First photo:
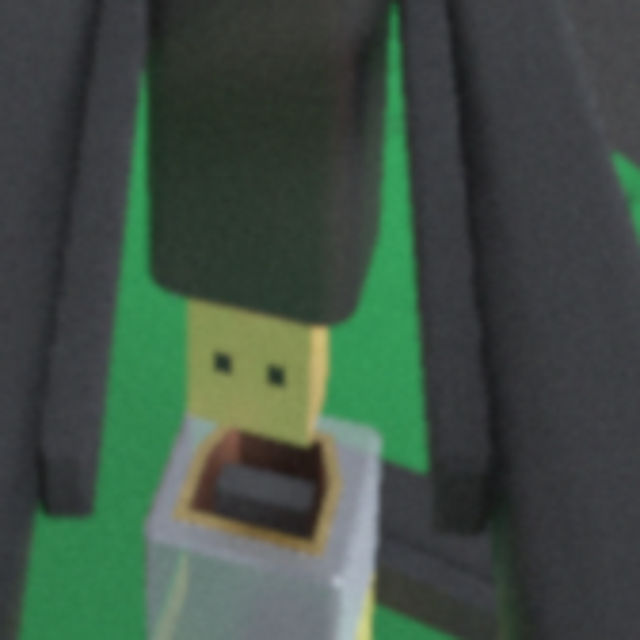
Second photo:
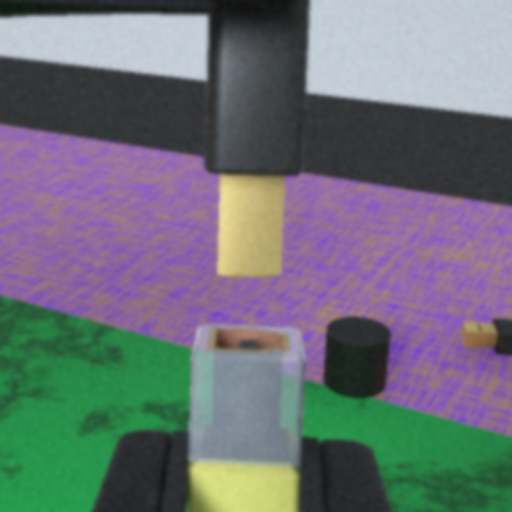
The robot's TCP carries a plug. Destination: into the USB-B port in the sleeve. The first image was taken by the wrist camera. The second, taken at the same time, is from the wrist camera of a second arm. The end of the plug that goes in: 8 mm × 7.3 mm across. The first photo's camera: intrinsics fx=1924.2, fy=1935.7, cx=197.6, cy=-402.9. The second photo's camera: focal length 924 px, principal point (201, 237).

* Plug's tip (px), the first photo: (262, 390)
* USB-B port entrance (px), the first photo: (265, 478)
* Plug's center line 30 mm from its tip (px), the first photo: (270, 24)
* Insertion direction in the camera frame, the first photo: [0.00, 0.90, 0.43]
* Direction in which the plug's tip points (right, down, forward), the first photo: [0.00, 0.90, 0.43]
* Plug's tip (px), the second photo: (249, 270)
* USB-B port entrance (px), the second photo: (249, 339)
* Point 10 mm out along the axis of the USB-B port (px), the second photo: (252, 258)
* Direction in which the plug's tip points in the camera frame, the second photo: [-0.03, 0.99, 0.17]
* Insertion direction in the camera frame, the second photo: [-0.03, 0.99, 0.17]
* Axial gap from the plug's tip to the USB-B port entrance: 8 mm
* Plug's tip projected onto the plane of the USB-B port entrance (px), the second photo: (247, 339)
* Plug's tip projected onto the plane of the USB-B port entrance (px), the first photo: (261, 480)
